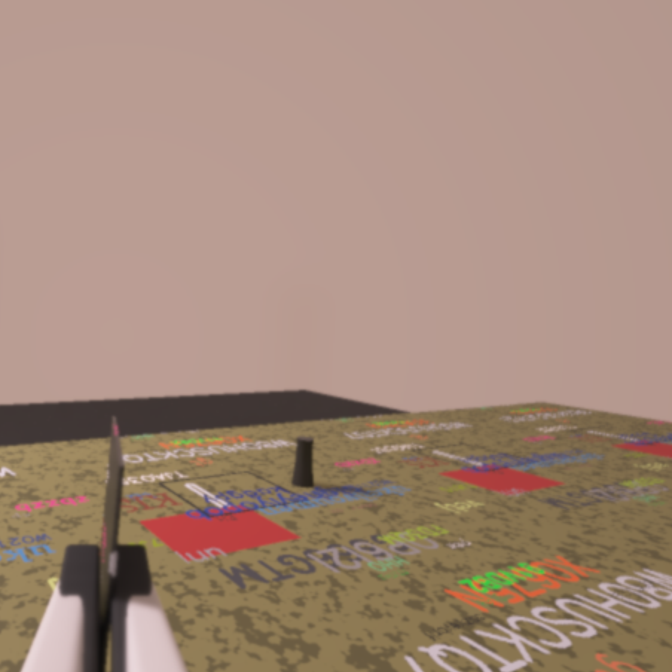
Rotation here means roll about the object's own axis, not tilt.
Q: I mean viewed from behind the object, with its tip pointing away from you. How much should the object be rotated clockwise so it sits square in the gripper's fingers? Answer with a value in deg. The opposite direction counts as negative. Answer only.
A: -5
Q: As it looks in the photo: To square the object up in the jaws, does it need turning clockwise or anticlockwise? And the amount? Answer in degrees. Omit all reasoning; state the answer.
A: 5° anticlockwise
